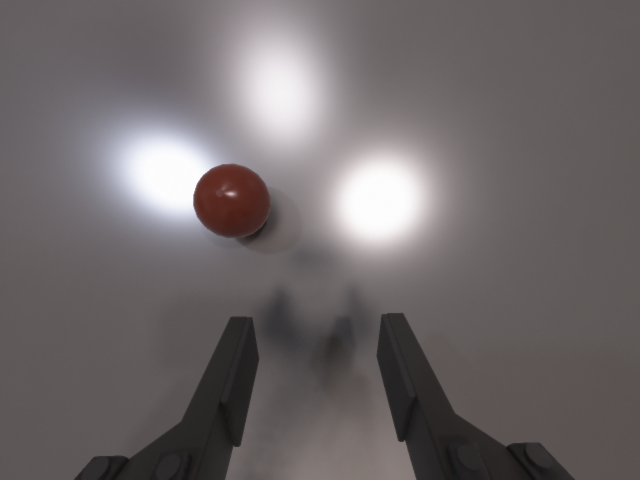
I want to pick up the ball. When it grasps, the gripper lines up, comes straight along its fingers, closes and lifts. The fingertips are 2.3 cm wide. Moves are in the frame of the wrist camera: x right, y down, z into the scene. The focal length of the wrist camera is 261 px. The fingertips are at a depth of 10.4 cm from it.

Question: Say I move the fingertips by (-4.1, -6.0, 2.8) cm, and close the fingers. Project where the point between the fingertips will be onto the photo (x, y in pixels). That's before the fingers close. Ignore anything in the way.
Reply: (236, 198)

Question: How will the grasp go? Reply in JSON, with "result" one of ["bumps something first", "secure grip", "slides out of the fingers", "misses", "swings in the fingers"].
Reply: {"result": "secure grip"}
